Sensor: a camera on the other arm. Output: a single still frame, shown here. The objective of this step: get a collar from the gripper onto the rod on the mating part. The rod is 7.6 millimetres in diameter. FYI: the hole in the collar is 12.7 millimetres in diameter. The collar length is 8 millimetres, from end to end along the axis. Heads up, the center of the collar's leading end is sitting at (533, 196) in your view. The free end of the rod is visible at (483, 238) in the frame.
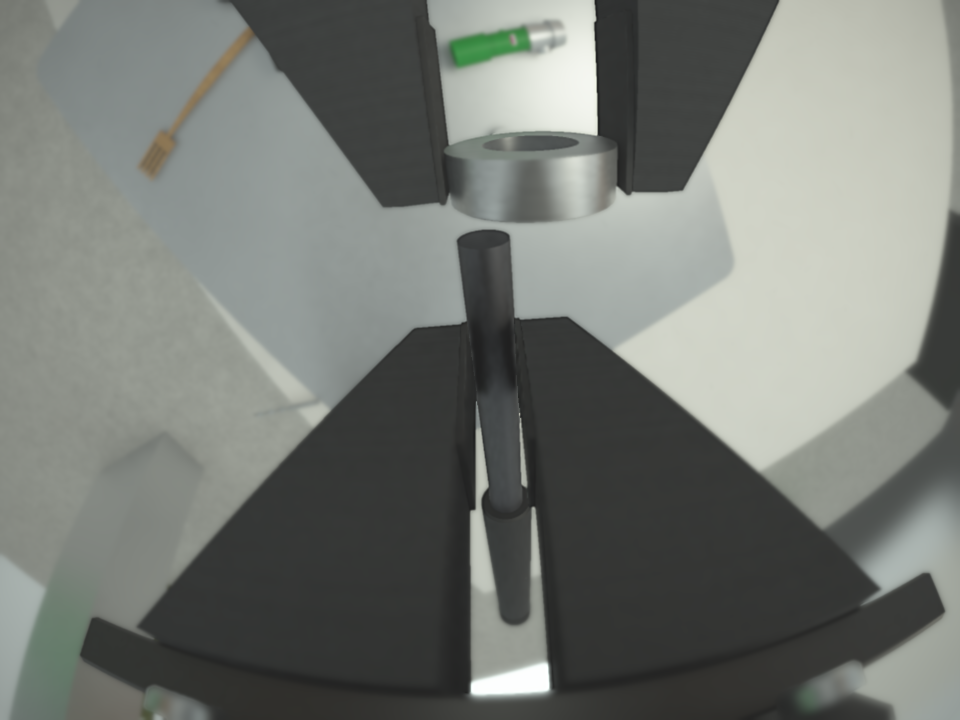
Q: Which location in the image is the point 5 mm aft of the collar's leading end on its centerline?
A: (531, 160)
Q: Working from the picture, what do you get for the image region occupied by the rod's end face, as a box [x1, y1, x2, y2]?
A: [456, 228, 510, 249]
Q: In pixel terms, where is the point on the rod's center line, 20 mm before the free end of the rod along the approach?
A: (469, 94)
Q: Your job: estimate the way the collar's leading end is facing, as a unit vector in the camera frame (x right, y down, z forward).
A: [0.09, 0.78, 0.61]
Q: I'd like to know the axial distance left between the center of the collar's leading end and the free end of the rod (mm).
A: 5.4
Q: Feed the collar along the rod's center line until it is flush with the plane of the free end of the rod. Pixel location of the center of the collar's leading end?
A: (534, 232)
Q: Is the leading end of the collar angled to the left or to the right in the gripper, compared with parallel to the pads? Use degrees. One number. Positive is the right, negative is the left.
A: 0
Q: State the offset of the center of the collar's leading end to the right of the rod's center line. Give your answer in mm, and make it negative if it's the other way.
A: +7.2
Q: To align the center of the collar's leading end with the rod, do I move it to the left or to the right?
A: Left
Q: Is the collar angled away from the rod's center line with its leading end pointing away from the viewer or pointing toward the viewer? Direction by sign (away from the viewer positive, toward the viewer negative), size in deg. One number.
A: 0
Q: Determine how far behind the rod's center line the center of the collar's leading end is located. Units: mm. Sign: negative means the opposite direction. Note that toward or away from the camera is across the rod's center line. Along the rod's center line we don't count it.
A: +1.3
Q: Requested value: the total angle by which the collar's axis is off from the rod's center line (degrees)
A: 0
